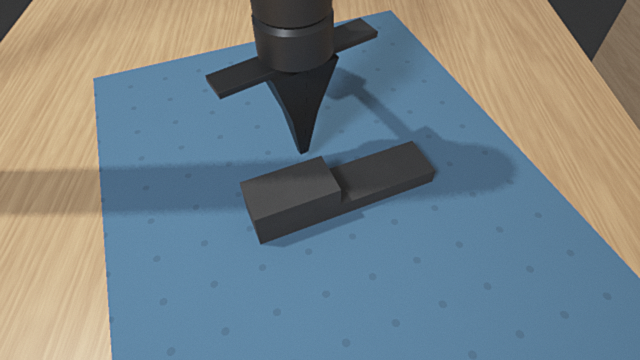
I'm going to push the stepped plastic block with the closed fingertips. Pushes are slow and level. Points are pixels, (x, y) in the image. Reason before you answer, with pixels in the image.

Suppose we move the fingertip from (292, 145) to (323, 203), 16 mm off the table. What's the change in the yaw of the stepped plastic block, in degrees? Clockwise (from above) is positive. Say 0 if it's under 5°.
Center of mass: (323, 190)
Looking along the push, its line passes 6 mm right of the center of mass.
Pushing on the right turns it counterclockwise.
Answer: -12
